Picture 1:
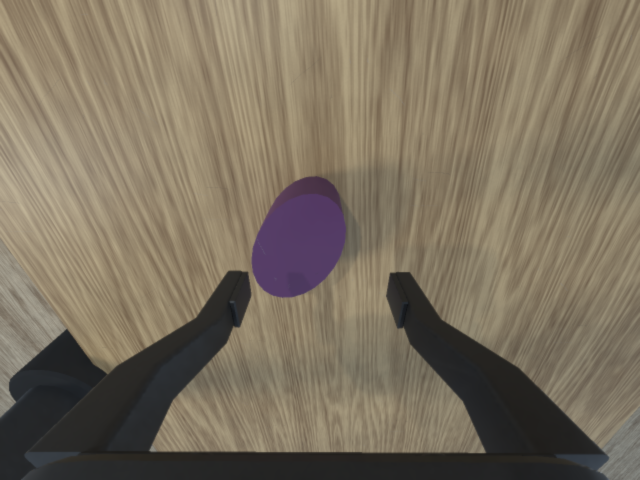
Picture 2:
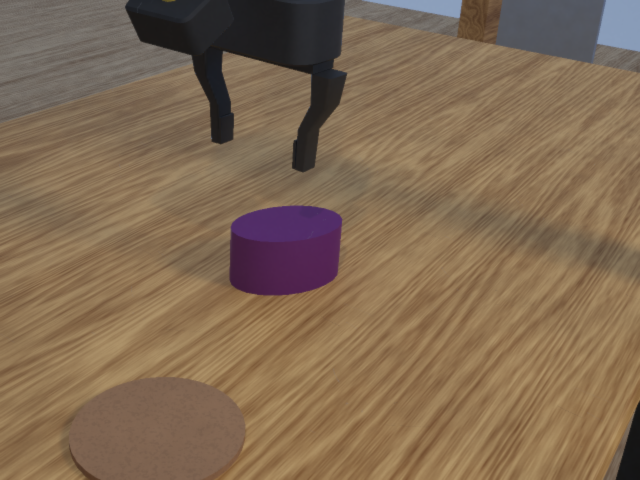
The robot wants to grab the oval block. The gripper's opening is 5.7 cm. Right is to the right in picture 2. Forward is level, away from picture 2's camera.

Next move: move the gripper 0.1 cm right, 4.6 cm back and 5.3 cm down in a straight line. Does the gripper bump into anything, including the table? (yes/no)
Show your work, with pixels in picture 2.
Path of the gripper's tip: (261, 153) to (255, 263)
Height above the table: 8.7 cm to 3.4 cm
Nothing is in the way.
Answer: no
